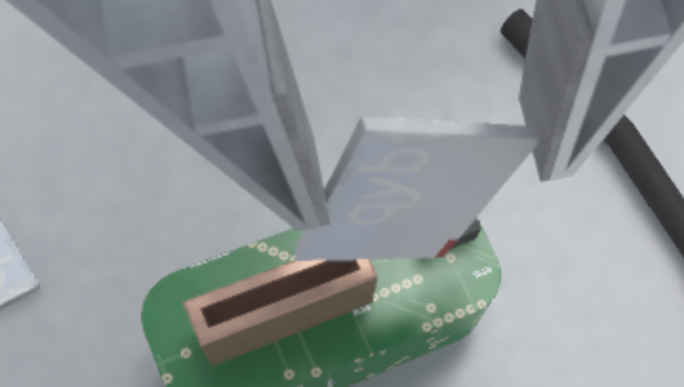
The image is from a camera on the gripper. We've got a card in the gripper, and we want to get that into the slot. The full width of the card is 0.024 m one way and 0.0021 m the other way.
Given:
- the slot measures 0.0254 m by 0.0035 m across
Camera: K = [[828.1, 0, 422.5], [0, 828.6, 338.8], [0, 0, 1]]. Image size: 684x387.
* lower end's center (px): (370, 253)
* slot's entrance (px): (282, 288)
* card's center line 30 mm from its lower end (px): (449, 137)
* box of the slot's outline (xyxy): [200, 250, 361, 328]
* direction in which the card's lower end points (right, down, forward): [-0.37, 0.39, 0.84]
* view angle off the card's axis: 35 degrees
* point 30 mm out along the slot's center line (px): (271, 208)
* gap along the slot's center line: 5 mm
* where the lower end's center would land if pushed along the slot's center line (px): (368, 266)
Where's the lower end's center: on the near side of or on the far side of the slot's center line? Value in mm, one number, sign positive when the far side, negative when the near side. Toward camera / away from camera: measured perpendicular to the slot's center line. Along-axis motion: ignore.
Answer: 4
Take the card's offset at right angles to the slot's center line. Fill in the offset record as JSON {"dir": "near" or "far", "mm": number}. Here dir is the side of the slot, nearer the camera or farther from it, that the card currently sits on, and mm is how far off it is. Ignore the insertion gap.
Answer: {"dir": "far", "mm": 4}
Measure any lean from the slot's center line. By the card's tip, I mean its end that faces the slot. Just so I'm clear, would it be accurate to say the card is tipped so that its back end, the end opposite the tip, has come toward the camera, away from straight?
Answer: No
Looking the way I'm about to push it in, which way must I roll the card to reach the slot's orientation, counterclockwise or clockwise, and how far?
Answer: Counterclockwise, 13°.
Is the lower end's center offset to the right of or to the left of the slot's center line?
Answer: right
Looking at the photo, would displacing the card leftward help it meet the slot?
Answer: Yes
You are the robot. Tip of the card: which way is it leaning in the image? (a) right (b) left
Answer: b
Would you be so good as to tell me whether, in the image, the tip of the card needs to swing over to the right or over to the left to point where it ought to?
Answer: It needs to swing 15° over to the right.
